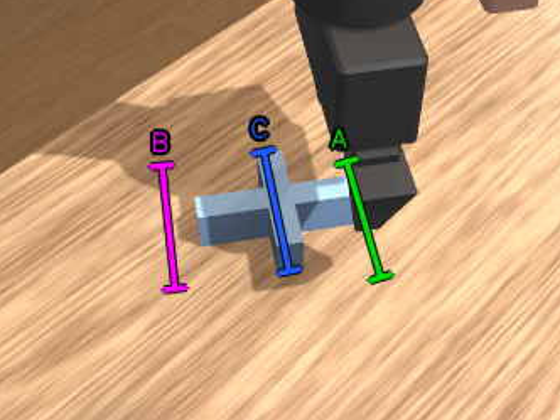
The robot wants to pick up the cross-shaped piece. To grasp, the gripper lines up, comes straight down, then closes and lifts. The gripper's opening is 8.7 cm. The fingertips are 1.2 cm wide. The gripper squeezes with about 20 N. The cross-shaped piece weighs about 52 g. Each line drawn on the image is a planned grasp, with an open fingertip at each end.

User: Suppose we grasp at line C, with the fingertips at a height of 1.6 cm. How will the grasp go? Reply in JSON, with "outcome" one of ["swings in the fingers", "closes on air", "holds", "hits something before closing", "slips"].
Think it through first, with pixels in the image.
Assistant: Open fingertips: [263, 151] and [289, 271]
Way in: clear.
The fingers overlap it by 1.1 cm from their tips.
Width at the pads: 6.6 cm
Once gripped, the pads press on it head-on.
Weight: about 52 g
Center of mass: [279, 210], 0.3 cm horizontally from the middle of where it's gripped
The pads can hold that.
Answer: {"outcome": "holds"}
